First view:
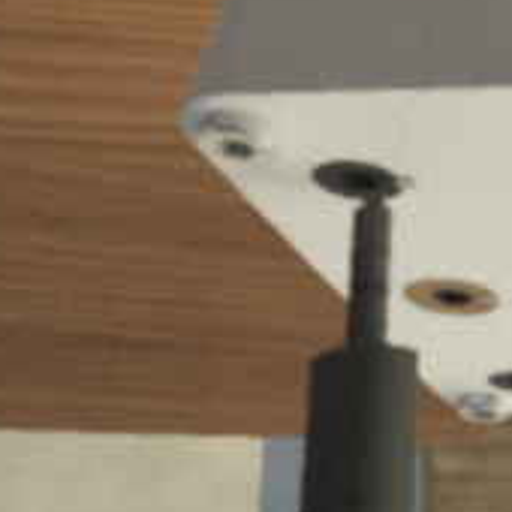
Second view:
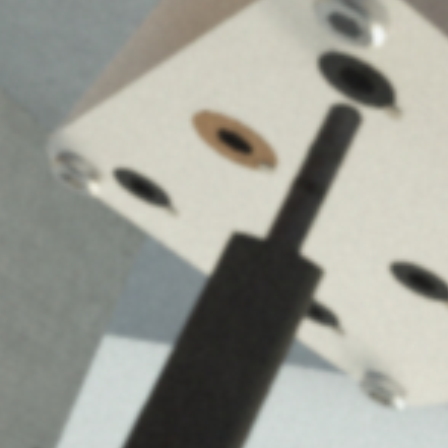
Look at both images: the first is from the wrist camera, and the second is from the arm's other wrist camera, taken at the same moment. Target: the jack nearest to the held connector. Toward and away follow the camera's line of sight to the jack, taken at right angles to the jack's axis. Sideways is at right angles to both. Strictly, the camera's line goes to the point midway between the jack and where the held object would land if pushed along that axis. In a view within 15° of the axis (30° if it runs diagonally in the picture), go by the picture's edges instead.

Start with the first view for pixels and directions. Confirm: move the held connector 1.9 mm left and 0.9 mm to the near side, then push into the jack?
No. Tilt the held connector's back end 11 degrees left and 3 degrees to the near side, pivoting on its leading end. Then make that move, and guide it straight in.
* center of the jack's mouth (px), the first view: (358, 181)
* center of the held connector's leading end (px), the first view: (373, 206)
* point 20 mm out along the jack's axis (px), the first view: (297, 397)
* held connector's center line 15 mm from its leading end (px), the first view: (364, 369)
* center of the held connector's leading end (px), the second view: (349, 107)
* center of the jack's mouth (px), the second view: (356, 80)
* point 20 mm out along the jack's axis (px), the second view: (235, 271)
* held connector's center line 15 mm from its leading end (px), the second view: (272, 264)
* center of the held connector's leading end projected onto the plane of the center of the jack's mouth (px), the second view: (358, 92)
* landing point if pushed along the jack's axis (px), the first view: (377, 188)
